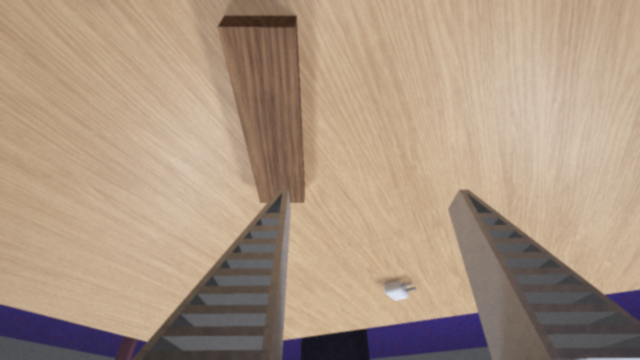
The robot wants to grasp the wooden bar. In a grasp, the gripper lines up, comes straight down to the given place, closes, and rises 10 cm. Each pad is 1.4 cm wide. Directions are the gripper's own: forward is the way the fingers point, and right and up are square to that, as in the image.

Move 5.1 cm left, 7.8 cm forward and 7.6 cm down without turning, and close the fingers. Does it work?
Yes.

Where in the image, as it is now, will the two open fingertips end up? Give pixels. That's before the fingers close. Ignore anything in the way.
[240, 182] and [329, 182]

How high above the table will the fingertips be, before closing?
0.6 cm

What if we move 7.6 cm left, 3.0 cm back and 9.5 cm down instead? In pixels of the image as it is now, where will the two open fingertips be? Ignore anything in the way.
[175, 332] and [293, 332]

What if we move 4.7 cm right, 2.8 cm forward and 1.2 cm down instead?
[381, 171] and [515, 171]

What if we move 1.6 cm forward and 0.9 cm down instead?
[292, 185] and [437, 185]
